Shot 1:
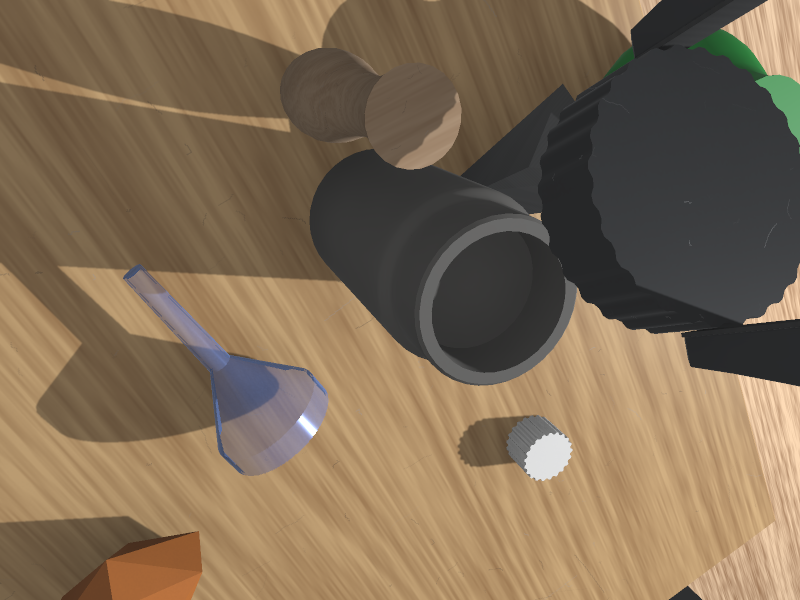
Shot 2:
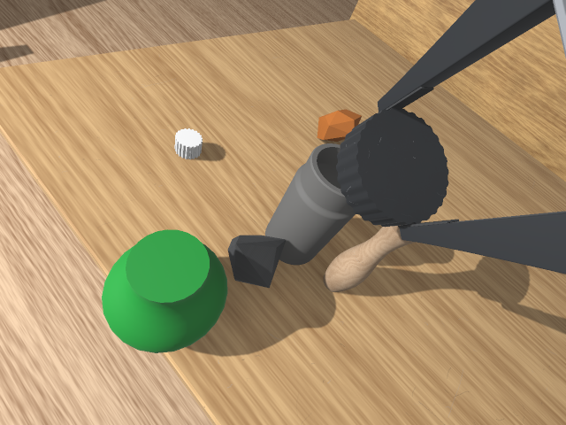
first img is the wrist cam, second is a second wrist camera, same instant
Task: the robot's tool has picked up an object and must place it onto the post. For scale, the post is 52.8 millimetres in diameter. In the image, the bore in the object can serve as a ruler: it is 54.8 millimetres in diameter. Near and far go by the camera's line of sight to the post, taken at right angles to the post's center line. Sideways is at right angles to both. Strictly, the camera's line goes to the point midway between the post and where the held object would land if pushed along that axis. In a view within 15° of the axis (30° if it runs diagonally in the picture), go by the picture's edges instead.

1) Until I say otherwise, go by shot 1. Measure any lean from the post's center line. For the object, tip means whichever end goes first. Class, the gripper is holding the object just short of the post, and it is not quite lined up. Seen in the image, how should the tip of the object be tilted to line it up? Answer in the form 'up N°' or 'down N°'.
up 24°

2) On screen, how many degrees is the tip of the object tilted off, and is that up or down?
24°, down

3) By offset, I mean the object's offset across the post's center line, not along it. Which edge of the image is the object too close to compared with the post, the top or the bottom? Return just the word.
top

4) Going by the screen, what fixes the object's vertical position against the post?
Bring it lower

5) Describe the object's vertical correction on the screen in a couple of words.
Move it down
